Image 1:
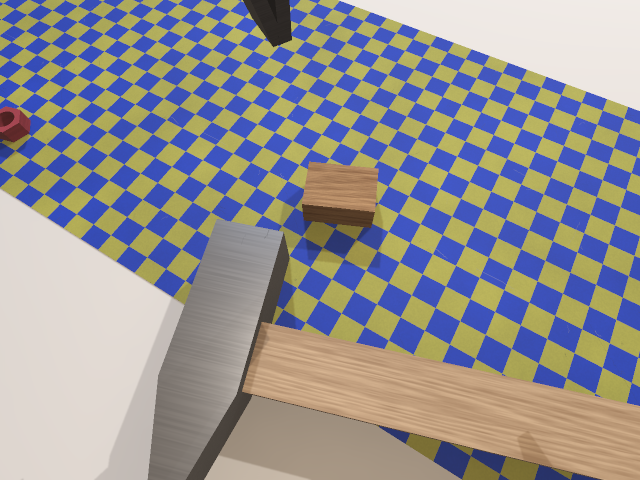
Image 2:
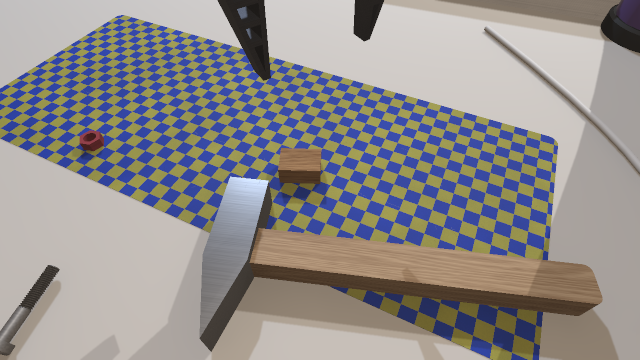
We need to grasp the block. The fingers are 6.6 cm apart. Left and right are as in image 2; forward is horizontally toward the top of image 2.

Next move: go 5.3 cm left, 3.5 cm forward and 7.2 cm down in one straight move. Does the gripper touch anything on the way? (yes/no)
no
